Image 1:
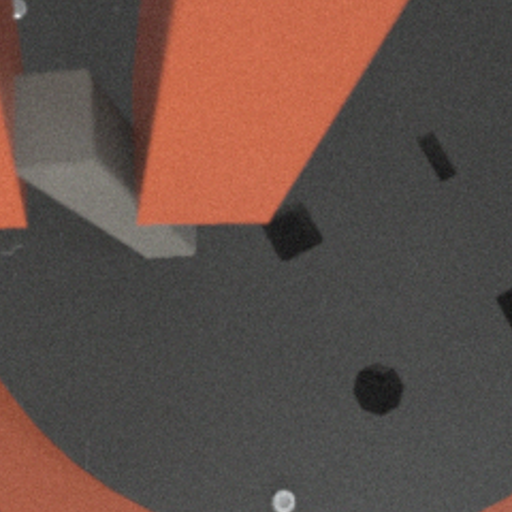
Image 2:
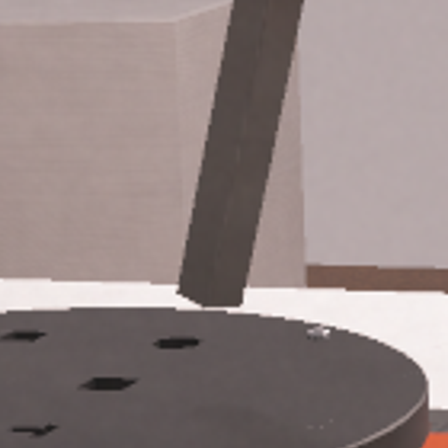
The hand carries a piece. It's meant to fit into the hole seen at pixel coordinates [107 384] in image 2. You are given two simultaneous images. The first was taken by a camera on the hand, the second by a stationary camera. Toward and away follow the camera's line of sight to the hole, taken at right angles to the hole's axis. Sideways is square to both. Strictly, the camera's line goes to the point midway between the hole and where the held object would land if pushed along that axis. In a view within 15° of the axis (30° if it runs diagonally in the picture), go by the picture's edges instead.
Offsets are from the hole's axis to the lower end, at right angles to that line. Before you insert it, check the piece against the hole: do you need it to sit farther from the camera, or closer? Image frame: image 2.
Farther

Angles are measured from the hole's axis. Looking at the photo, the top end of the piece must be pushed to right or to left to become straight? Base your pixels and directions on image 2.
left

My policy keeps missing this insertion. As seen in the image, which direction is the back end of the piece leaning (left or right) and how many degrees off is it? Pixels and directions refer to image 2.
Right, 13.0 degrees

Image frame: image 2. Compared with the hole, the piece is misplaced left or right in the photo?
Right

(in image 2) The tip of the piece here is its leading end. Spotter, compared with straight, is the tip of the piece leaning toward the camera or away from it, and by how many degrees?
Away from the camera, 5.5°
